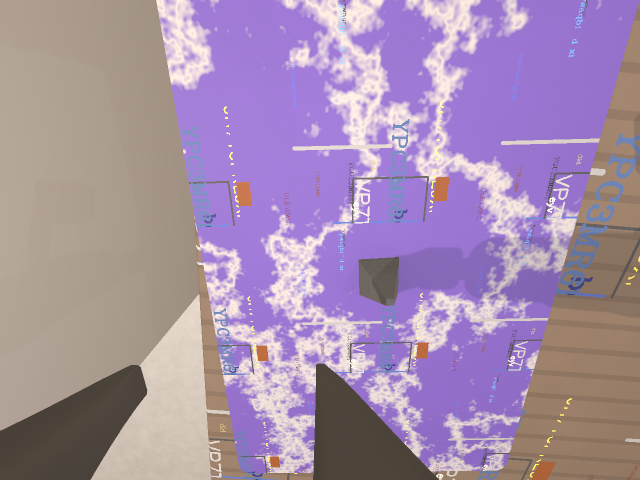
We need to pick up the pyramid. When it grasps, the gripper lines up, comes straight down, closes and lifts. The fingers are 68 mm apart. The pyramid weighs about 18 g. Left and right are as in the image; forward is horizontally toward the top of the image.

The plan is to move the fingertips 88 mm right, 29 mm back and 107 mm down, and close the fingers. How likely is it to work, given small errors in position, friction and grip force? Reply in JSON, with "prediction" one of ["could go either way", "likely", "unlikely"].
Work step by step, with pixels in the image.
Open fingertips: (343, 300) and (429, 299)
Their height above the table: 25 mm
Way in: clear.
The fingers overlap it by 17 mm from their tips.
Width at the pads: 16 mm
Once gripped, the pads press on it about 20° from head-on.
Weight: about 18 g
Center of mass: (381, 283), 5 mm horizontally from the middle of where it's gripped
The pads can hold that.
Answer: {"prediction": "likely"}

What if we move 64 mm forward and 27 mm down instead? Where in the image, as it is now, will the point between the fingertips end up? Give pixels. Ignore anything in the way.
(234, 204)

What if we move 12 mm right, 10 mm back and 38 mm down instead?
(276, 336)

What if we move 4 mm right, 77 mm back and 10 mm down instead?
(260, 478)

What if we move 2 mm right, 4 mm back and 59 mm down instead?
(264, 304)

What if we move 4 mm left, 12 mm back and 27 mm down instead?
(242, 353)

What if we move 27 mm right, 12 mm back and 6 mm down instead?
(300, 389)

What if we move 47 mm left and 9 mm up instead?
(92, 398)
